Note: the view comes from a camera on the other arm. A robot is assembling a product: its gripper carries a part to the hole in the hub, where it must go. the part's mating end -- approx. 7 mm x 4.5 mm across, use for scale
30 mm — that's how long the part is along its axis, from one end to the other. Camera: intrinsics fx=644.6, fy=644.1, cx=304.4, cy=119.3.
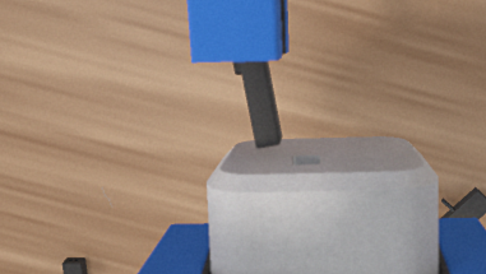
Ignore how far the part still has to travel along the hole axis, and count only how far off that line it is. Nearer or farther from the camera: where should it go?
nearer

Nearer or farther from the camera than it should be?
farther

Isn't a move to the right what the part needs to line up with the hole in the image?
Yes

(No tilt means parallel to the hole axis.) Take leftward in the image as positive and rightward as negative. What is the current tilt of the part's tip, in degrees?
-8.6°

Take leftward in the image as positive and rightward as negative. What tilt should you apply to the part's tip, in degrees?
8.6°
